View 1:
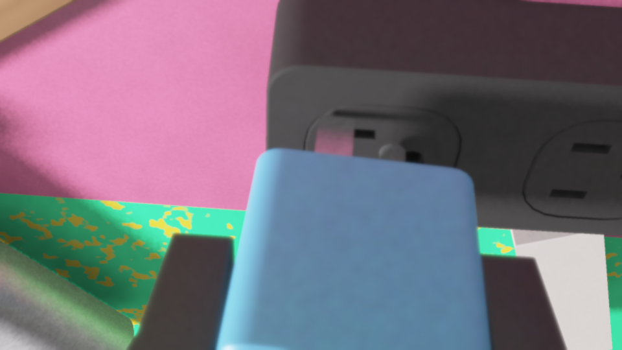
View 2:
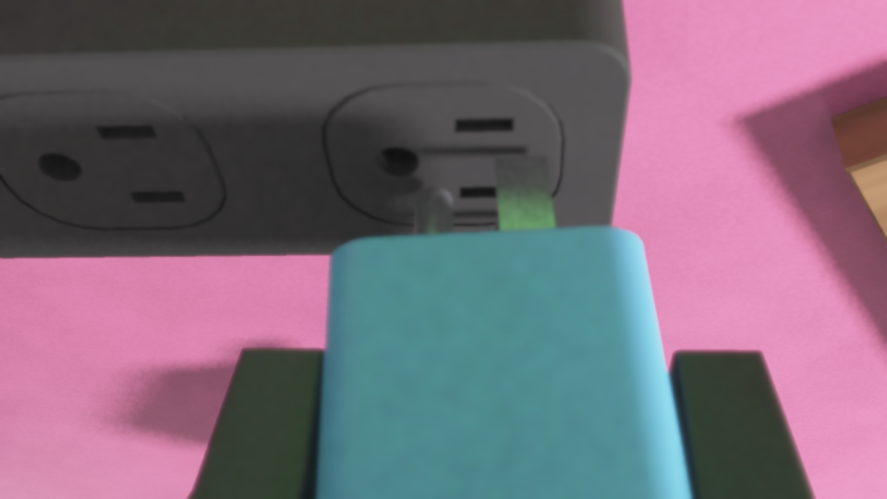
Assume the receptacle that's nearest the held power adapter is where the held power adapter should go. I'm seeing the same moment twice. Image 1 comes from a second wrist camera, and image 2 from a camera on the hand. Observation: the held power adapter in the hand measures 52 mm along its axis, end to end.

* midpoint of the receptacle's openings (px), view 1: (380, 159)
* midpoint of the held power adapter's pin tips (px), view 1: (360, 147)
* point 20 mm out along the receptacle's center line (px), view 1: (384, 241)
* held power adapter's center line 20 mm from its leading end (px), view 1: (356, 231)
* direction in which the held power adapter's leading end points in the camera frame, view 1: [0.09, -0.72, 0.69]
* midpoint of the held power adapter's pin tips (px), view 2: (479, 194)
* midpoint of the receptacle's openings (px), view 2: (444, 160)
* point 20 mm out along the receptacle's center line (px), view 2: (438, 295)
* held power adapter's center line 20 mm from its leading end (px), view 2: (488, 328)
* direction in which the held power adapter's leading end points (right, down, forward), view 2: [-0.03, -0.81, 0.59]
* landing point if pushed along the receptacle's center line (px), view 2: (479, 183)
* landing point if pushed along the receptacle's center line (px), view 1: (360, 141)
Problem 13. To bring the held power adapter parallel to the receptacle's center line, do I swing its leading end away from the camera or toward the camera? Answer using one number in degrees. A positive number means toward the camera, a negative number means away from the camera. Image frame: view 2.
0
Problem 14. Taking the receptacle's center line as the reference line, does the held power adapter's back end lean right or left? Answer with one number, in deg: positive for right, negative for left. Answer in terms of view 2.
3
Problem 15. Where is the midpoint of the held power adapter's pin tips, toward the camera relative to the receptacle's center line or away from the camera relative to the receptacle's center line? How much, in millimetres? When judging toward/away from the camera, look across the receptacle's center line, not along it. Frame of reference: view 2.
away, 4.2 mm
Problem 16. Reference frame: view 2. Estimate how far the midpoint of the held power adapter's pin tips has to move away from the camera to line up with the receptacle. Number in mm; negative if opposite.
-4.2
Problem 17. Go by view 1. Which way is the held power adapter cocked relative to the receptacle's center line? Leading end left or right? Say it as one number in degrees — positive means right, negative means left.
3
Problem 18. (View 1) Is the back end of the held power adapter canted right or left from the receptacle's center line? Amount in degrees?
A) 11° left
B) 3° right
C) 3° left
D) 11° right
C
